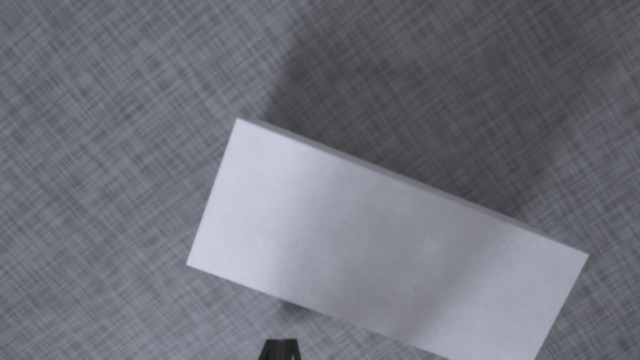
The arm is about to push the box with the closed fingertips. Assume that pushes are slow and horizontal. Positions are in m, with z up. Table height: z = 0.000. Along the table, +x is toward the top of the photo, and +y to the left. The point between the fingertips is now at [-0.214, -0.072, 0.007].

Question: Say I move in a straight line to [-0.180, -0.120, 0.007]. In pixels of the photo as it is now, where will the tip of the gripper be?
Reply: [436, 244]

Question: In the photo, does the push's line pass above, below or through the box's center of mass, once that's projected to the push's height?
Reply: Below it

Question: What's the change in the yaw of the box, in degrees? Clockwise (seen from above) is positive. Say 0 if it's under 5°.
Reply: -26
